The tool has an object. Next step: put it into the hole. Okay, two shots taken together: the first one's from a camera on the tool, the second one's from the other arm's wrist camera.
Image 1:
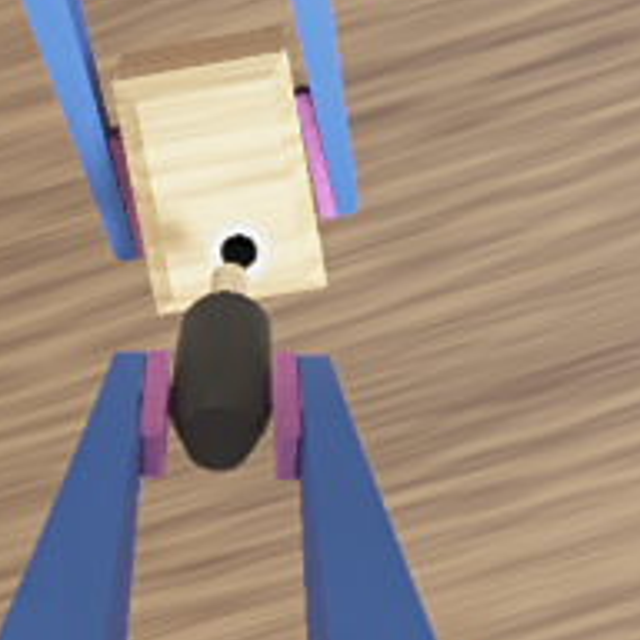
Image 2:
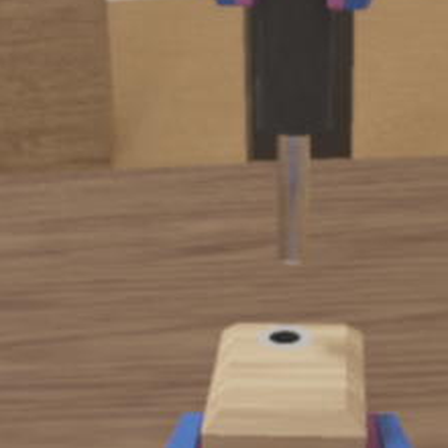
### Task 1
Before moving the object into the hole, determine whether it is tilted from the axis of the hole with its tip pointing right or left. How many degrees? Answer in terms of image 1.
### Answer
Right, 1 degree
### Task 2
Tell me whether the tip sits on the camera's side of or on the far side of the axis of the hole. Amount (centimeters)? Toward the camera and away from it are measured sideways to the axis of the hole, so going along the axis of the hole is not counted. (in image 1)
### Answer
Camera's side, 0.04 cm
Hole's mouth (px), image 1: [239, 252]
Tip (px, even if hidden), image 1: [229, 279]
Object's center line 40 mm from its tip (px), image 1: [219, 419]
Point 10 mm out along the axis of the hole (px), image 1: [239, 278]
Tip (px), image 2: [291, 259]
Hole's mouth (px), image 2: [284, 337]
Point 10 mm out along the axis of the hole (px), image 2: [284, 269]
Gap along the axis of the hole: 1.17 cm
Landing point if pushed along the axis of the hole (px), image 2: [292, 339]
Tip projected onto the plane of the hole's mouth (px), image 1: [229, 248]
